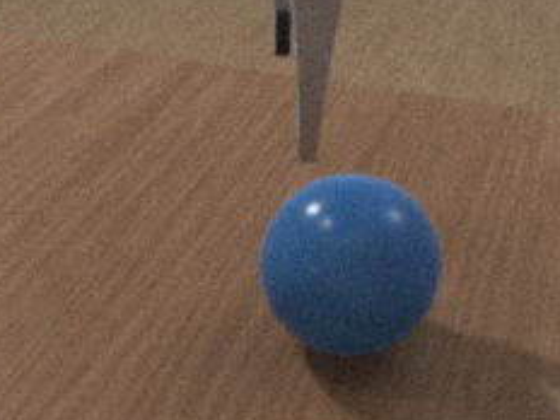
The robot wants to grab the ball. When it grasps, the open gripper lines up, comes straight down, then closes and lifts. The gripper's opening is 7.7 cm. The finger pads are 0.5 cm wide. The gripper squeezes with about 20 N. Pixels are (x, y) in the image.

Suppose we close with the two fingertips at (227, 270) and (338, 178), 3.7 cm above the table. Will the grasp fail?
Yes
